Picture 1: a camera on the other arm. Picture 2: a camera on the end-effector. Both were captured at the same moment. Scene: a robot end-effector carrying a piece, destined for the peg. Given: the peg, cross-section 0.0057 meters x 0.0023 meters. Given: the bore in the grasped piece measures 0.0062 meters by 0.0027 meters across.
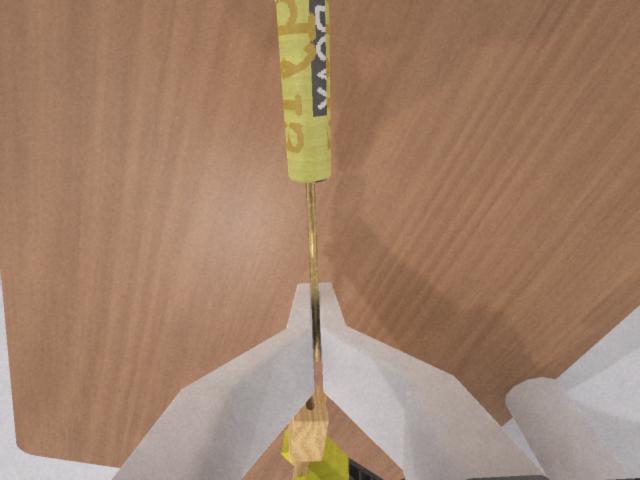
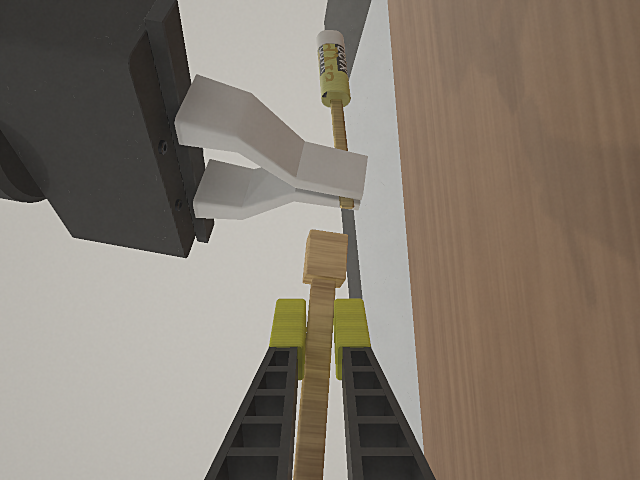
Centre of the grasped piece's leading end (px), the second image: (327, 237)
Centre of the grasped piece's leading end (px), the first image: (309, 402)
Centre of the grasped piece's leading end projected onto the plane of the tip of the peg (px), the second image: (325, 212)

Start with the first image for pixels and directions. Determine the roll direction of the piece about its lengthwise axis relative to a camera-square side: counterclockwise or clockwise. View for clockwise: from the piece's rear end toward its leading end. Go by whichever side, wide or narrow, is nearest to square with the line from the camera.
Clockwise

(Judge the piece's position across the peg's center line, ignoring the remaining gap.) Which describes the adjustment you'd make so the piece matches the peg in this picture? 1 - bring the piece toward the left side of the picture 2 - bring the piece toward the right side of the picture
2
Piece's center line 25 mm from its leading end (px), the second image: (321, 301)

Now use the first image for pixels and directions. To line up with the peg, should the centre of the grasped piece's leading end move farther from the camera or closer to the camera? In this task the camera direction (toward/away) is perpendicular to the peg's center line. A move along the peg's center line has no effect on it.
Farther

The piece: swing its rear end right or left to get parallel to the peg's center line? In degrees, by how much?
9° right

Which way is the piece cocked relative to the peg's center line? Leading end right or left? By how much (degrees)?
9° right
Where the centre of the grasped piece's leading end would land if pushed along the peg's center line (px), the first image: (308, 377)
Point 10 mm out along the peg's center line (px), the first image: (318, 377)

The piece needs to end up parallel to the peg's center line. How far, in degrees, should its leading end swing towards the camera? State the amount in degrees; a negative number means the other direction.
6

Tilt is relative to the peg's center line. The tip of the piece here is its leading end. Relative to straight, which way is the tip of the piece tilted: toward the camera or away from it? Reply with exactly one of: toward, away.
away
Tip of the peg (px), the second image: (347, 207)
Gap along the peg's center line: 12 mm
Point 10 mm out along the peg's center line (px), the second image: (349, 229)
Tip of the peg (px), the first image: (317, 356)

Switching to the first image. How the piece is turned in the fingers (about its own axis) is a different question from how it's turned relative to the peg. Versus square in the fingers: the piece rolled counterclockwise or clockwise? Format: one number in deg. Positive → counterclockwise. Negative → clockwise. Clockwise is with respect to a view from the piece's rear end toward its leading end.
-10

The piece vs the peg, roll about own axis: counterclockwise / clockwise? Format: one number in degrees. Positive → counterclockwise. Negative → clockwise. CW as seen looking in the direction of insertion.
-4

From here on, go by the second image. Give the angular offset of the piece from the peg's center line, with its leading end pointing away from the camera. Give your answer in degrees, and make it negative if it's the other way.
-7

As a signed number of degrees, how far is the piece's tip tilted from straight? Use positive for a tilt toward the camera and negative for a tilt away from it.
+7°
